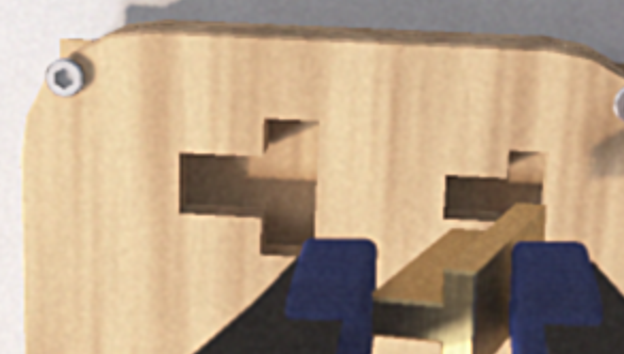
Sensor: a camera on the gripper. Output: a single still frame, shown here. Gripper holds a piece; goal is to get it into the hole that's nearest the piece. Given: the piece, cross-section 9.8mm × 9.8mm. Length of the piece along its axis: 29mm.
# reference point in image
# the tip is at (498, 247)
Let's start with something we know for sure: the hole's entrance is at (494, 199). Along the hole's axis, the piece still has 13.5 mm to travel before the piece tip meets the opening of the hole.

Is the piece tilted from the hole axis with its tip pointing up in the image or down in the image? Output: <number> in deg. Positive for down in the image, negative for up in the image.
0
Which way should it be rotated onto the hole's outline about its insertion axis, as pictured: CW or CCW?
CW
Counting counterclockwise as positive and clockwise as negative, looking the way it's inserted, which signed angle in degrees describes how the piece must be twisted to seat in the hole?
-2°
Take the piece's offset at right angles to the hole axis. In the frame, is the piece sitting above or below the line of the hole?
Below
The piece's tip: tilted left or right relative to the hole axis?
right
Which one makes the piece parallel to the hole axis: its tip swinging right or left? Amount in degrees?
15° left
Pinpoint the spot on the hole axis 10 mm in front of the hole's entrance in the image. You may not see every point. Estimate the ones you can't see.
(496, 219)
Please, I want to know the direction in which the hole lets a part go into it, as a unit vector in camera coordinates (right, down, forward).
[0.10, -0.32, 0.94]
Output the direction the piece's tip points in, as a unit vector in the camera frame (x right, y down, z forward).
[0.35, -0.30, 0.89]
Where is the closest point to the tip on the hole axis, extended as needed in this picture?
(497, 226)
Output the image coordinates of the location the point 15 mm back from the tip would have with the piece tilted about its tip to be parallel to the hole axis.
(502, 285)
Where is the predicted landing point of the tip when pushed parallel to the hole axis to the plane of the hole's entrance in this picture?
(494, 219)
